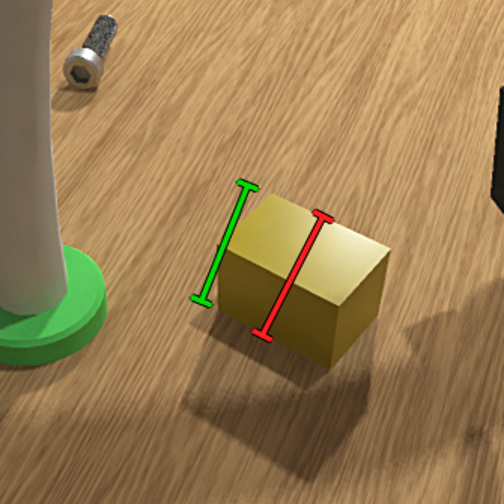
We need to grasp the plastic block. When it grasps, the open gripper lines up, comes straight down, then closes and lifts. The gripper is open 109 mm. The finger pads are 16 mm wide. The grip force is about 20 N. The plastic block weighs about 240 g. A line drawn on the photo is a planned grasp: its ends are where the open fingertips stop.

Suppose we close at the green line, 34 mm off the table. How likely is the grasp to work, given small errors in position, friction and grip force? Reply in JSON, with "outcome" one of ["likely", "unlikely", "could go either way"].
{"outcome": "unlikely"}
